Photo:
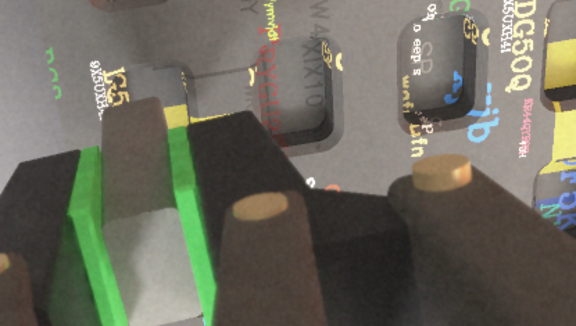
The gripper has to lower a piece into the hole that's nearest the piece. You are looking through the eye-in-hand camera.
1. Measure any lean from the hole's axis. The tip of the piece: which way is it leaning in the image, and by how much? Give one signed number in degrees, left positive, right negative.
-2°
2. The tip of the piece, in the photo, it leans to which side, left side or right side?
right
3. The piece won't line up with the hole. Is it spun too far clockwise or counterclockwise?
It's spun 5° too far counterclockwise.
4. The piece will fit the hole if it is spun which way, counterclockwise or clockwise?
clockwise
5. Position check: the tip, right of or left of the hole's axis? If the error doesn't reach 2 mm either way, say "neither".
left
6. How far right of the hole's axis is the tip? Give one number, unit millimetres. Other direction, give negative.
-2.6
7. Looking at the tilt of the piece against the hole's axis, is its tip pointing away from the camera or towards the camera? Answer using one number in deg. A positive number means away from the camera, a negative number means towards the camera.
2
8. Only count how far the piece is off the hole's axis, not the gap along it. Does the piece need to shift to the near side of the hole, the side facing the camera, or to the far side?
far
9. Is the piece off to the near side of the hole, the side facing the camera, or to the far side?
near
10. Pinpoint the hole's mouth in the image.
(154, 122)
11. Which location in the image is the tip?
(141, 147)
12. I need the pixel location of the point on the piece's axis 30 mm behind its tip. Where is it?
(151, 247)
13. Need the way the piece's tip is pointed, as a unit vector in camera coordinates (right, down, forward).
[-0.03, -0.46, 0.89]
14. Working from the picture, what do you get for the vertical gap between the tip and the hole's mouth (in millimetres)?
10.7 mm
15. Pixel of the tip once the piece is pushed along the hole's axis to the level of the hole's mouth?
(136, 119)
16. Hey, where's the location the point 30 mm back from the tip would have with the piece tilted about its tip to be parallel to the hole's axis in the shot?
(160, 253)
